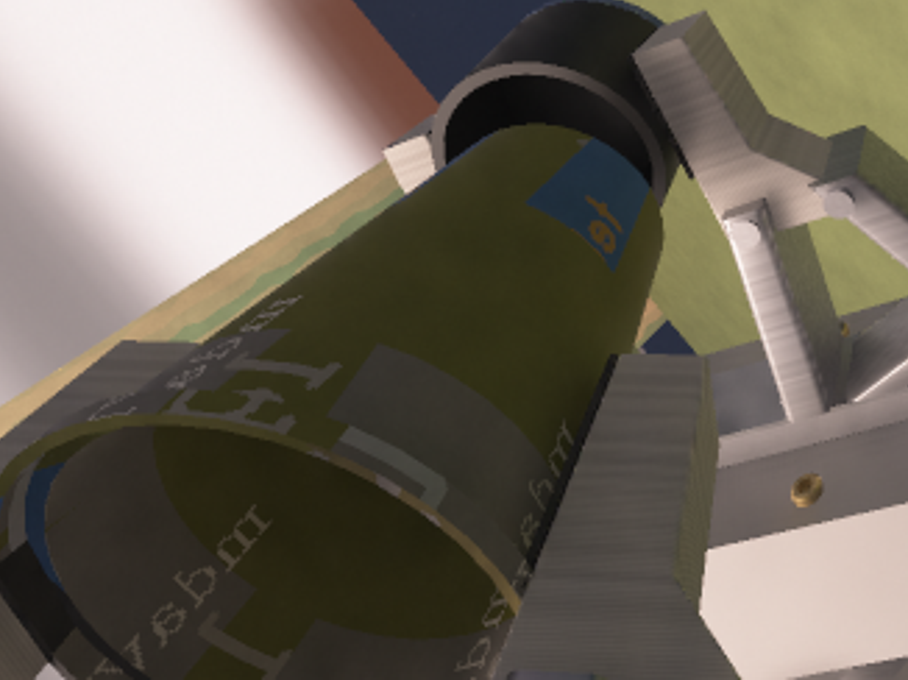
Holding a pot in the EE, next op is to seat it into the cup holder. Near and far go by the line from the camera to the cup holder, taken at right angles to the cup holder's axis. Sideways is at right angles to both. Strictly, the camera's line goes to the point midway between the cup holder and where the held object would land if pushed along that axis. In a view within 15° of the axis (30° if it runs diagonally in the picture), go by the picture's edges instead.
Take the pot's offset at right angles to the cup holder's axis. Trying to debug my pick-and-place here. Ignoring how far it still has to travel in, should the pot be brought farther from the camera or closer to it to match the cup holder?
Farther
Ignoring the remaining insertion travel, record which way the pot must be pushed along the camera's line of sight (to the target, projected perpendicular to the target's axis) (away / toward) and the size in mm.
Away, 5 mm
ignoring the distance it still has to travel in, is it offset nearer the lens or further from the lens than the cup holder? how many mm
nearer the lens, 5 mm
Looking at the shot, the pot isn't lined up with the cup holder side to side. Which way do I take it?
Left
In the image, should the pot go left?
Yes
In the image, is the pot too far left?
No
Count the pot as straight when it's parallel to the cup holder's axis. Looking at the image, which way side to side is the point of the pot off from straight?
Right
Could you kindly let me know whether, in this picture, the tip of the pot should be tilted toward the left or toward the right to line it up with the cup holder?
The tip should be tilted toward the left.
